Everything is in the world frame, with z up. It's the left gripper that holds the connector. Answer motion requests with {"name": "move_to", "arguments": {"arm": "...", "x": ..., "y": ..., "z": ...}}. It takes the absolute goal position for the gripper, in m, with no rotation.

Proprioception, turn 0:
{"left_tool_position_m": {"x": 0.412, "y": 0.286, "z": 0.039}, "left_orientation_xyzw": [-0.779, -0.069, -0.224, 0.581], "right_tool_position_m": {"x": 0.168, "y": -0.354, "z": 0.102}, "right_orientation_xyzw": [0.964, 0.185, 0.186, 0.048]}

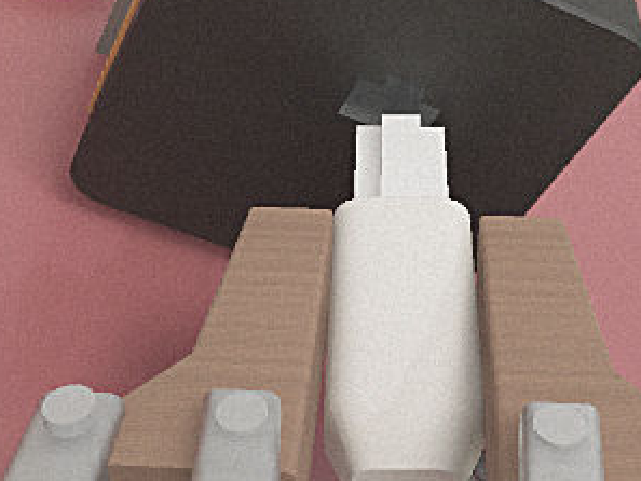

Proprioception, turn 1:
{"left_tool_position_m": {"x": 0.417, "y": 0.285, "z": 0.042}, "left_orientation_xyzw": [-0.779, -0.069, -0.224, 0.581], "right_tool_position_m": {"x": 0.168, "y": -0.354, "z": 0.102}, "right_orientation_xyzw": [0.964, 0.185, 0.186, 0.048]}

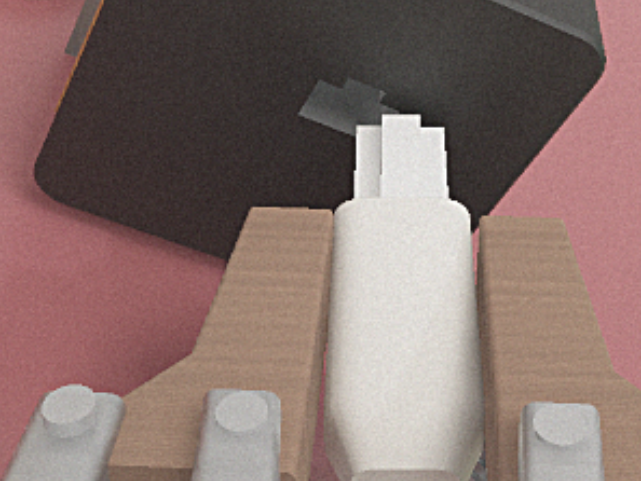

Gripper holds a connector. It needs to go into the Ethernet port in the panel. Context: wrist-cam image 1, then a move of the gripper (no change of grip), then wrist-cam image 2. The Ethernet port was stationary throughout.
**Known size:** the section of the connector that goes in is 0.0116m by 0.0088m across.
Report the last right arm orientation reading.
[0.964, 0.185, 0.186, 0.048]
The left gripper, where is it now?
{"x": 0.417, "y": 0.285, "z": 0.042}
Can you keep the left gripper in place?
{"name": "move_to", "arguments": {"arm": "left", "x": 0.417, "y": 0.285, "z": 0.042}}
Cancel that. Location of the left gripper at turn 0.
{"x": 0.412, "y": 0.286, "z": 0.039}
